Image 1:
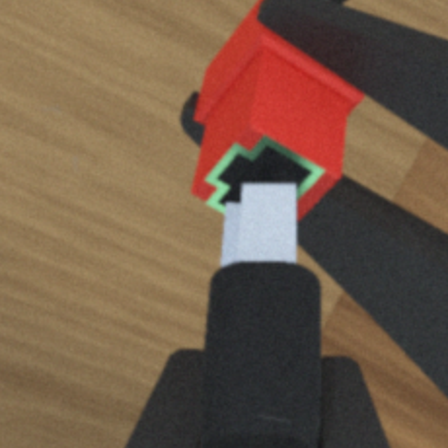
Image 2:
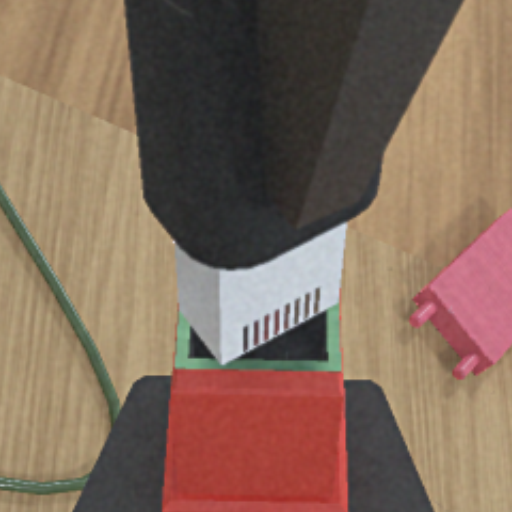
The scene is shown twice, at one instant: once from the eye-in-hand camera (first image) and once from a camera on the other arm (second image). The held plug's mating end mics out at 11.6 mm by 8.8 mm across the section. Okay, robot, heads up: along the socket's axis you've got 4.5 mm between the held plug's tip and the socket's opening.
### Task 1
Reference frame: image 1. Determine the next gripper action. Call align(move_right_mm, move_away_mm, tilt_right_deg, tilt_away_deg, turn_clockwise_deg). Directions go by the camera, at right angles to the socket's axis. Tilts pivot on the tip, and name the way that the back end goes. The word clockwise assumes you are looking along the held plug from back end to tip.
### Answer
align(-1.4, -0.7, -4, -2, 34)
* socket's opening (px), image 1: (264, 187)
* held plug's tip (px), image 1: (270, 216)
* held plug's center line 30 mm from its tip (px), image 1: (261, 407)
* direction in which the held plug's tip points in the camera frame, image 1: [0.04, -0.77, 0.63]
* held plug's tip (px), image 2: (258, 308)
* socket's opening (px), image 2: (258, 329)
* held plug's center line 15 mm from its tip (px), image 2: (261, 187)
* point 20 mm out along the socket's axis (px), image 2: (262, 156)
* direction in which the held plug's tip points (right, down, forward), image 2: [-0.01, 0.55, 0.84]
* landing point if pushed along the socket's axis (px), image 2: (258, 342)
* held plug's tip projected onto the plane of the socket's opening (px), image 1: (274, 193)
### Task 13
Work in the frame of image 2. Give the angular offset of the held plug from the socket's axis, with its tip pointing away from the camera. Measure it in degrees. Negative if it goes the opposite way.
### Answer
5
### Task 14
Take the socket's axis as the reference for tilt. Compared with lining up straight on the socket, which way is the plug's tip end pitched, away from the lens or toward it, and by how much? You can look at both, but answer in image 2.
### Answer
Away from the lens, 5°
